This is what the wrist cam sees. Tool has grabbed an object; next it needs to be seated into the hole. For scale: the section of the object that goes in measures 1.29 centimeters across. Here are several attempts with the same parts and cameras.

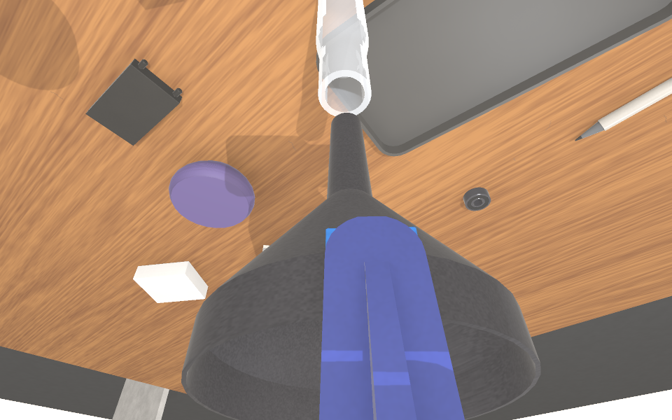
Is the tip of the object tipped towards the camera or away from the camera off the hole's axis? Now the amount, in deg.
0.0°
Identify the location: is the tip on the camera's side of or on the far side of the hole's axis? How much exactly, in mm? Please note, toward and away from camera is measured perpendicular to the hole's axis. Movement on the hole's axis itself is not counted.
0.0 mm
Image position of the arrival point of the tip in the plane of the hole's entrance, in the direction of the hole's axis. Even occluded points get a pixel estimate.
[344, 95]

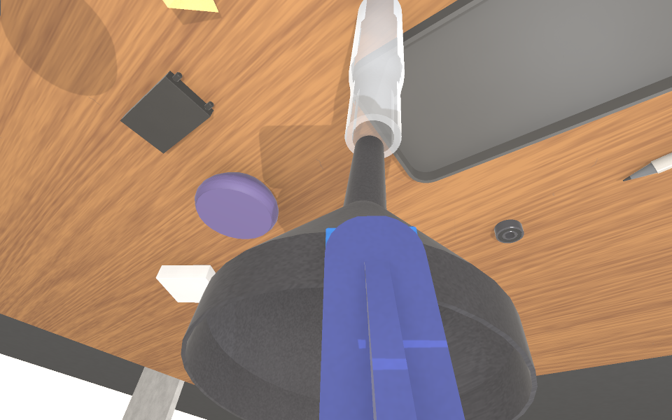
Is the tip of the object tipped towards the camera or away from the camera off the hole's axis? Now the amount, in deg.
Away, 6.6°
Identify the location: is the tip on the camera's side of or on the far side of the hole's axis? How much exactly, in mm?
Far side, 3.3 mm
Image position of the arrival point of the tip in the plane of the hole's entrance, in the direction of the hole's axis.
[369, 145]
